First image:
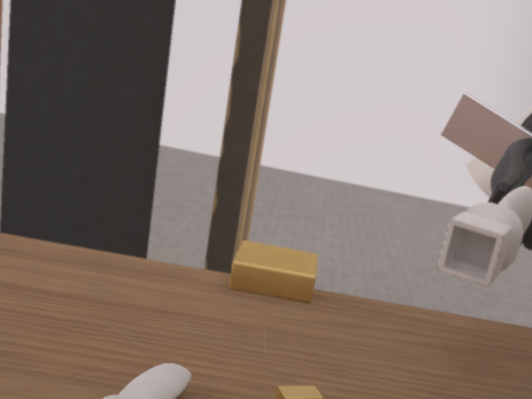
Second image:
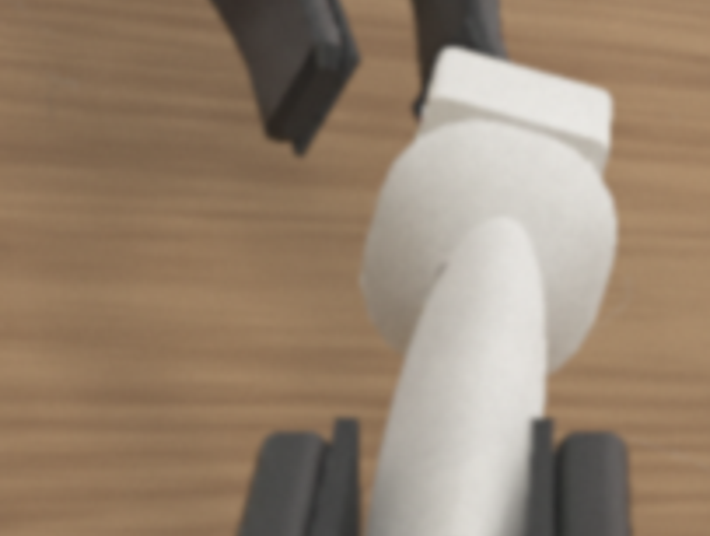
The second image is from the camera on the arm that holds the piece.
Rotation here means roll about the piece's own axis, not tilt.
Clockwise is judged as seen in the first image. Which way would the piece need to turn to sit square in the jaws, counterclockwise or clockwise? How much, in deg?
16.3° clockwise
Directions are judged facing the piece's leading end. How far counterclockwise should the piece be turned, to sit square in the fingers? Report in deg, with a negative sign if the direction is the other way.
-16.3
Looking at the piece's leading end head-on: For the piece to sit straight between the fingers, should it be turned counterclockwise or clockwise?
clockwise
